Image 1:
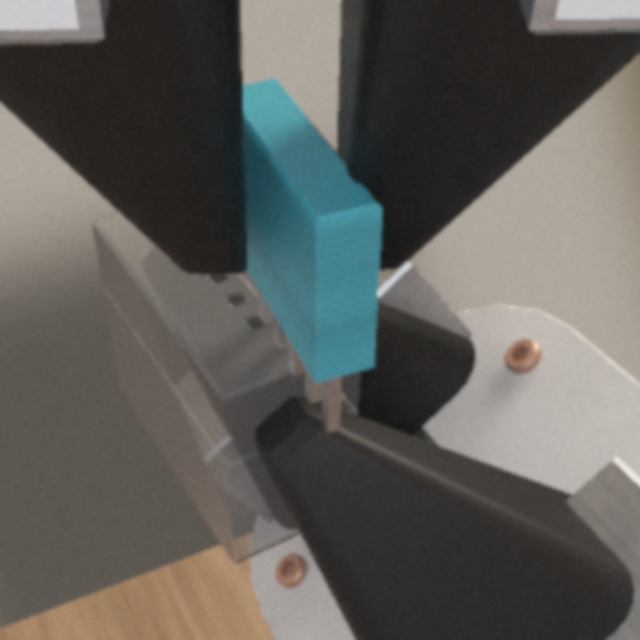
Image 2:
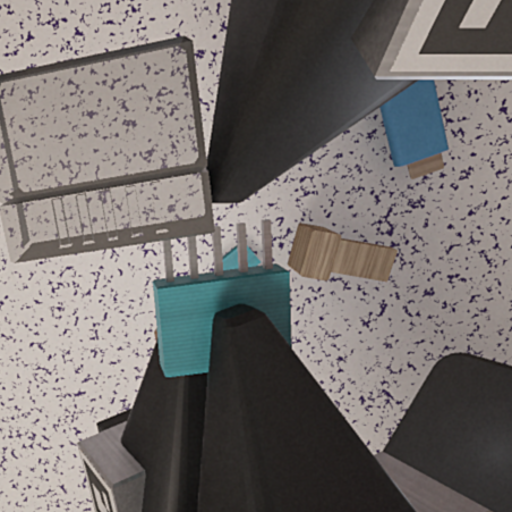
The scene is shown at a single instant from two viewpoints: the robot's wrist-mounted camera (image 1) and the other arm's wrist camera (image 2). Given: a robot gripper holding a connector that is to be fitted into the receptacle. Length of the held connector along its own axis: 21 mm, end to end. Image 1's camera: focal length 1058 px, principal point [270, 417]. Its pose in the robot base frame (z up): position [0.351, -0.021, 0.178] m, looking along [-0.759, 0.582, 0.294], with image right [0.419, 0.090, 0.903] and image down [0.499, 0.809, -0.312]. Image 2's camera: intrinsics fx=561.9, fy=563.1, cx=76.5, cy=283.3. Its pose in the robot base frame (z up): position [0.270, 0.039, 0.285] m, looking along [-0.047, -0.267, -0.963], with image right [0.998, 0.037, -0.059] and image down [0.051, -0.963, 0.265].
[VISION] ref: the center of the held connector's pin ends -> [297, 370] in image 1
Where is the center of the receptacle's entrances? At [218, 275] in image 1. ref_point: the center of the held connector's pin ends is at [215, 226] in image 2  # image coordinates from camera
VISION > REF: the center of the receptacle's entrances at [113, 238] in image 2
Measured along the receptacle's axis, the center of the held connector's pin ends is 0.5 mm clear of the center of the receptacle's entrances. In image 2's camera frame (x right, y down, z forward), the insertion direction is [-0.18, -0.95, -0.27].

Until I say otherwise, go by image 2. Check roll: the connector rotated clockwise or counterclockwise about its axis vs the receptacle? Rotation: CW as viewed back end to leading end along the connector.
Clockwise
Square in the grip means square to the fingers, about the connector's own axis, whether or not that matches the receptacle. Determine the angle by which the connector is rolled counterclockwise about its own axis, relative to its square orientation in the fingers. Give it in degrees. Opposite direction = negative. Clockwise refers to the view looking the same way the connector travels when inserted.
19
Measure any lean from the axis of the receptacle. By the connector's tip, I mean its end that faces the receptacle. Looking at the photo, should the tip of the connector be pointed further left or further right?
It should be pointed further left.
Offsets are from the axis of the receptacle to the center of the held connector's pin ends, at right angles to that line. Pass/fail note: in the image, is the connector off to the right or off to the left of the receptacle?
Off to the right
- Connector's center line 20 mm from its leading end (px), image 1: [294, 150]
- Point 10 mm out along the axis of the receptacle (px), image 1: [211, 182]
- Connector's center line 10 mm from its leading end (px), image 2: [220, 295]
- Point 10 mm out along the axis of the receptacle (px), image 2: [124, 304]
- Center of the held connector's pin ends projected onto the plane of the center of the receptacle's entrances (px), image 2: [215, 222]
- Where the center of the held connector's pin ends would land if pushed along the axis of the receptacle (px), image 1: [297, 374]
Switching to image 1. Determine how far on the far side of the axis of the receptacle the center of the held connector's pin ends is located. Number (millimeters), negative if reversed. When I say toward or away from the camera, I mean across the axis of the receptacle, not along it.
-12.8
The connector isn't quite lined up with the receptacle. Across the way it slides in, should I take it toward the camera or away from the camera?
away
